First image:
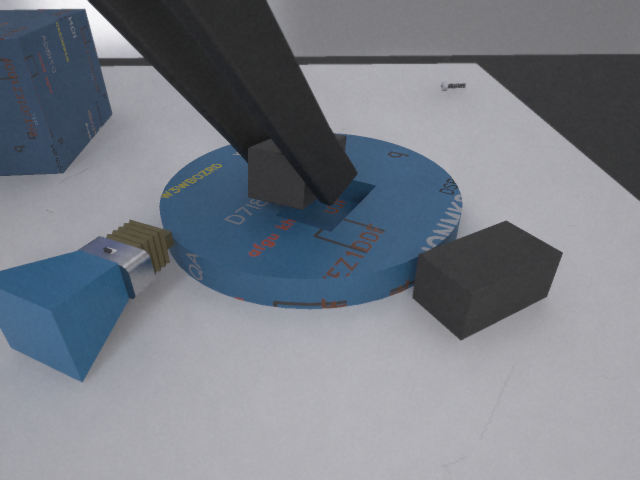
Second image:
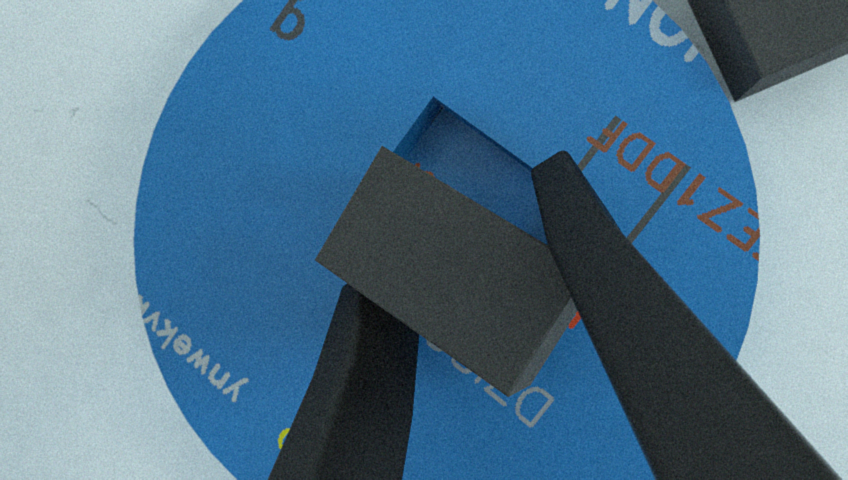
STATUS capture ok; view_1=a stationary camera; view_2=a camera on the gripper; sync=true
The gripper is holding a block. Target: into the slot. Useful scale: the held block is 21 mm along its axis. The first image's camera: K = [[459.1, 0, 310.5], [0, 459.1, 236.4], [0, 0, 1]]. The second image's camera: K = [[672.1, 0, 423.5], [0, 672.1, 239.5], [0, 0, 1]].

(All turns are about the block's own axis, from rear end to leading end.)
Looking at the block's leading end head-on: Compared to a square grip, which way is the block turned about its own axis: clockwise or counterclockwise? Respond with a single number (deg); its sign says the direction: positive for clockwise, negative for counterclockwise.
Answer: 30
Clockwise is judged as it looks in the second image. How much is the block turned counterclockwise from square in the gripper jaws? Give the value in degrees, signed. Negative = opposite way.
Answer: 30
